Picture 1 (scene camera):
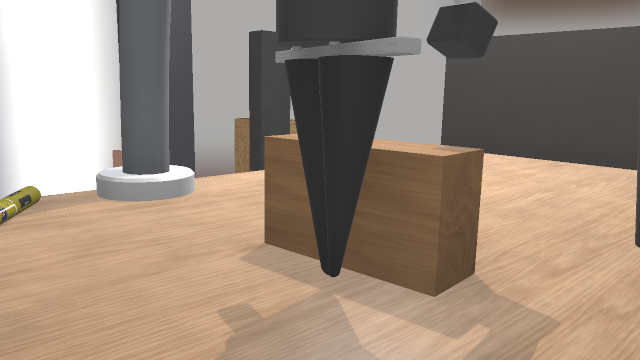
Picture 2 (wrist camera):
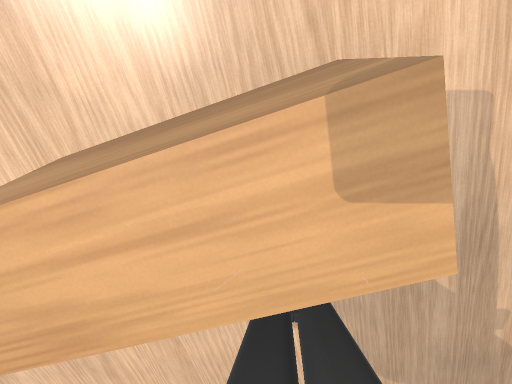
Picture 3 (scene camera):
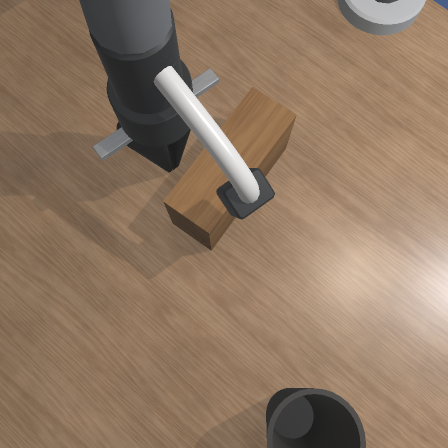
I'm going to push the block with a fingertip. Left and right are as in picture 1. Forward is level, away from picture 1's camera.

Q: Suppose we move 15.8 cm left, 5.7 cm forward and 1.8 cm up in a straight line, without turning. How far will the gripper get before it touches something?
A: All the way
